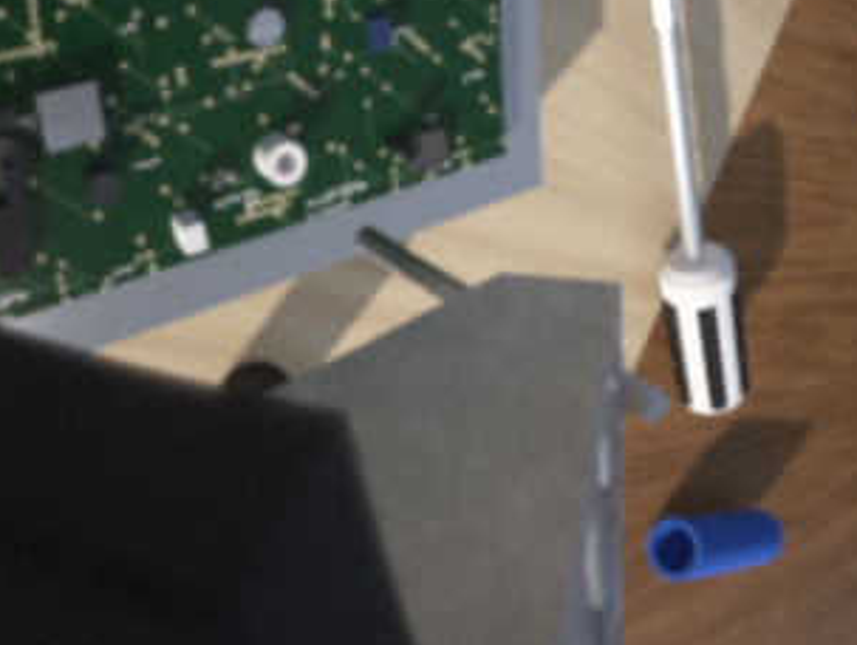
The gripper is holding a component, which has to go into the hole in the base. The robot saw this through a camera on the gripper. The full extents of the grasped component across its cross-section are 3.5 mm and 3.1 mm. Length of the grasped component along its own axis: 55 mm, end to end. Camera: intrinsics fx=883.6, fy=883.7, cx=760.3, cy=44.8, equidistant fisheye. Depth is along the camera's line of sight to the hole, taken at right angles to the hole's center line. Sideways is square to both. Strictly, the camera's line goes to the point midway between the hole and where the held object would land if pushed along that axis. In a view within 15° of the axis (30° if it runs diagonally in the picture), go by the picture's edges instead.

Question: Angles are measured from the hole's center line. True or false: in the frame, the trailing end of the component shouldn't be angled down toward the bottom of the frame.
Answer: False
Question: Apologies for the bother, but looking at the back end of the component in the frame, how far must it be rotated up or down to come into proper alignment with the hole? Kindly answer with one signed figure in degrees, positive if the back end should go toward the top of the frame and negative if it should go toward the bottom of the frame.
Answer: -3°
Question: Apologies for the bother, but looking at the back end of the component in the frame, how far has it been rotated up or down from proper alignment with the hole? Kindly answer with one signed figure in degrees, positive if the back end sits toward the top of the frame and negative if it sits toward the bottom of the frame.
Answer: +3°
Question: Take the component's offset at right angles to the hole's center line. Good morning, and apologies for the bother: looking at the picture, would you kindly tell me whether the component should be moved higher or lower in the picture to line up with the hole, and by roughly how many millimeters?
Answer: Higher, by 1 mm
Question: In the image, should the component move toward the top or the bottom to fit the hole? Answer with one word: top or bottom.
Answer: top
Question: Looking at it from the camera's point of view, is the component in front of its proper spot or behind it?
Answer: behind
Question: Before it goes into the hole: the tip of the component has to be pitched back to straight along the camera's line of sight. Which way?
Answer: Toward the lens
